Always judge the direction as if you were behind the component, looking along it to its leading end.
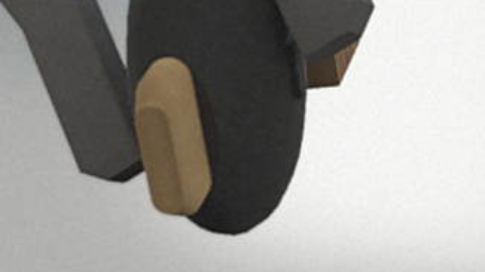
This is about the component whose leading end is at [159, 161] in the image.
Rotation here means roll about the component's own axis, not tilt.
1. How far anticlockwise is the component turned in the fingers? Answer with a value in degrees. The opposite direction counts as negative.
26
